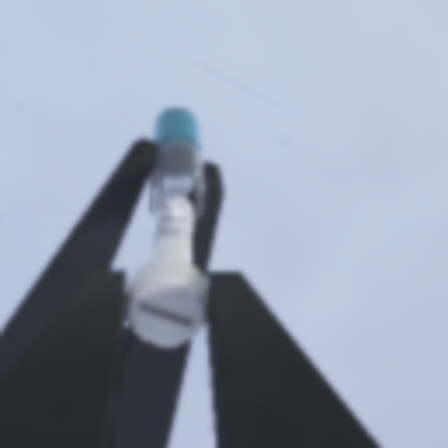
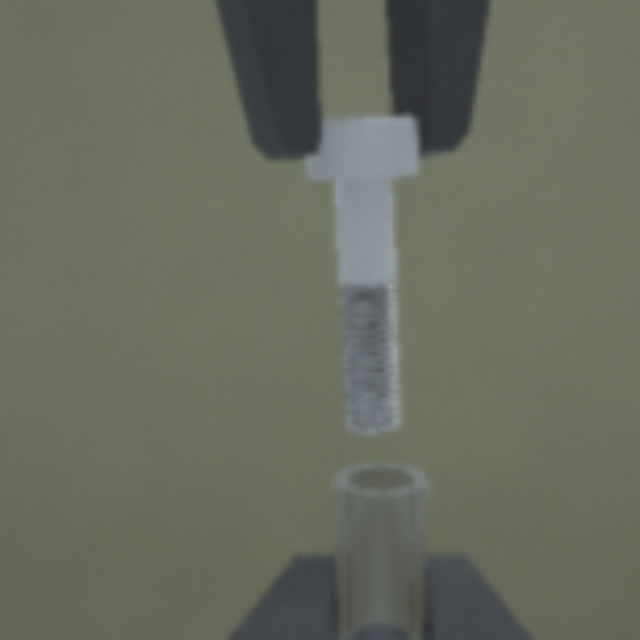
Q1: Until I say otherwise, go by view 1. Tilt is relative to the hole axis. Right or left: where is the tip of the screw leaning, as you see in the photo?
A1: right
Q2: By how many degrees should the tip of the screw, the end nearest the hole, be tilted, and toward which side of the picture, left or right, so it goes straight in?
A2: 3° to the left
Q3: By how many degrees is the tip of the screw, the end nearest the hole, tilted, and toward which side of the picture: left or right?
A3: 3° to the right
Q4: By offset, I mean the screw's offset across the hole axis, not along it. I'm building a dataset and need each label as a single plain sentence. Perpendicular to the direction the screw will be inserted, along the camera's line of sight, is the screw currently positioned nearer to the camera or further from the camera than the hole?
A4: It is positioned nearer to the camera.
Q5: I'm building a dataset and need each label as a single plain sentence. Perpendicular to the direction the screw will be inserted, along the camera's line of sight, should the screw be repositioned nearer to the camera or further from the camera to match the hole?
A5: It should be repositioned further from the camera.
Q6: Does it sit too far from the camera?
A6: No.
